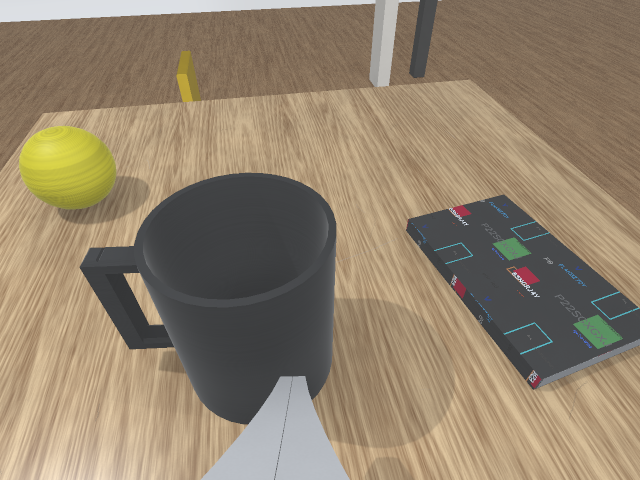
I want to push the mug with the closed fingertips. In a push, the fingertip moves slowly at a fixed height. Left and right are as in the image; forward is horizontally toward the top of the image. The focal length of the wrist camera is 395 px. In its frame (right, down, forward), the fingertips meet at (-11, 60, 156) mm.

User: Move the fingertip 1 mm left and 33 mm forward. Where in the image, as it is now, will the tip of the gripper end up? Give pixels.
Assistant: (295, 322)

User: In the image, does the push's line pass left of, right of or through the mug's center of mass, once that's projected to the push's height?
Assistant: Right of it

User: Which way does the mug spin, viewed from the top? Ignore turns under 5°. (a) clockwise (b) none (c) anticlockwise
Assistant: c

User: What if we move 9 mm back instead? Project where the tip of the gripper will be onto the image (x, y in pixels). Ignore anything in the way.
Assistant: (292, 415)

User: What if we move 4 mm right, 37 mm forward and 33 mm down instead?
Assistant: (307, 352)
